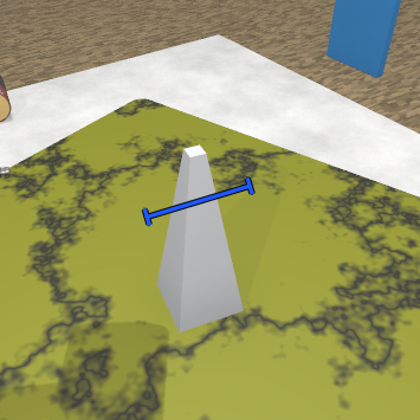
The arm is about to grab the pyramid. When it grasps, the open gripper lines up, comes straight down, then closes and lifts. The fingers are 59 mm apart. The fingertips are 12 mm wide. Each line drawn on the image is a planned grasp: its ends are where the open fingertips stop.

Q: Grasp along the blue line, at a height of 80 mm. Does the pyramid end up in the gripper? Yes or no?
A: Yes
